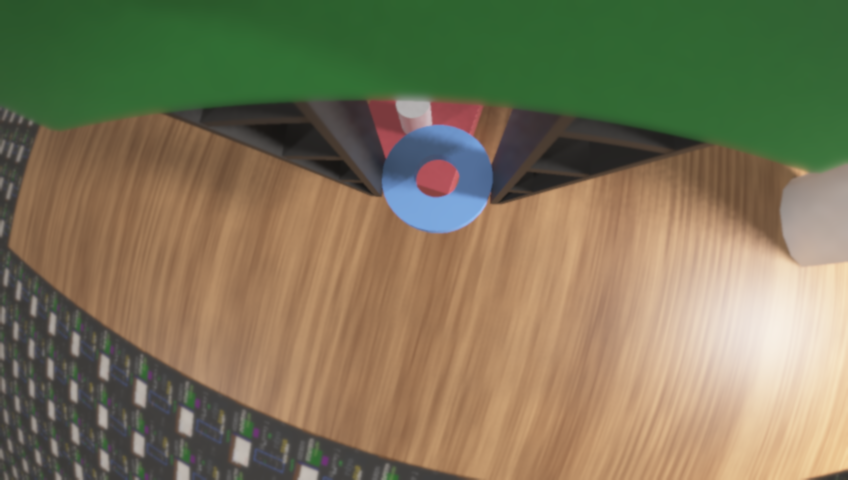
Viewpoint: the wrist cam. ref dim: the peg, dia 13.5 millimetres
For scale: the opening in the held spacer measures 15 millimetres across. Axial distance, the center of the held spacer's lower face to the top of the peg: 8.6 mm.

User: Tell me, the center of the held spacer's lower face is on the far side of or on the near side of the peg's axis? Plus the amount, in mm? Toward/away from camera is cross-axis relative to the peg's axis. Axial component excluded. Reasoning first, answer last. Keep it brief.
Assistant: Leading end at (437, 180), peg at (412, 103)
Gap along the axis ≈ 8.6 mm
Pushed straight on, it lands at (438, 187)
Its miss has a component of 87.0 px to the near side
Scale that way ≈ 2.4 px/mm
Offset = 87.0 / 2.4 = 36.2 mm
So: 36.2 mm to the near side
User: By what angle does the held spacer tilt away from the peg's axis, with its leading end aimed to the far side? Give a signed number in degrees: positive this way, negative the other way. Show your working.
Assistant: Leading end at (437, 180)
10 mm back along its center line: (435, 171)
If it were straight, that would be at (437, 171)
The difference has a component of 0.2 px to the far side
At about 2.97 px/mm, that's 0.2 / 2.97 = 0.1 mm
Its top leans asin(0.1 / 10) = 1° that way, so its leading end points to the near side
So: -1
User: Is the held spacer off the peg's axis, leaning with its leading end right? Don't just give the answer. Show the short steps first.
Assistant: Leading end at (437, 180)
10 mm back along its center line: (435, 171)
If it were straight, that would be at (437, 171)
The difference has a component of 1.6 px left
At about 3.14 px/mm, that's 1.6 / 3.14 = 0.5 mm
Its top leans asin(0.5 / 10) = 3° that way, so its leading end points right
So: Yes
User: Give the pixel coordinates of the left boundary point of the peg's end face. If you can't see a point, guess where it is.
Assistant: (396, 105)
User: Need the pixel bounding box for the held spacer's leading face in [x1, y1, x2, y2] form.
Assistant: [385, 131, 491, 233]
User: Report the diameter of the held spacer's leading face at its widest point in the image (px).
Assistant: 106
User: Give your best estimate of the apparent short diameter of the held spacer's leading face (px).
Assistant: 101
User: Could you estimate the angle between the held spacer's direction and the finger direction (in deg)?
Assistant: 4
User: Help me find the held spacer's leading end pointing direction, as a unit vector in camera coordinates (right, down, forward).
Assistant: [0.11, 0.12, 0.99]
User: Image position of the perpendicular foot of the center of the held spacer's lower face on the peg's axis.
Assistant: (410, 92)
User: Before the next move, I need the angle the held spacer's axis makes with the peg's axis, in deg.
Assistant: 3
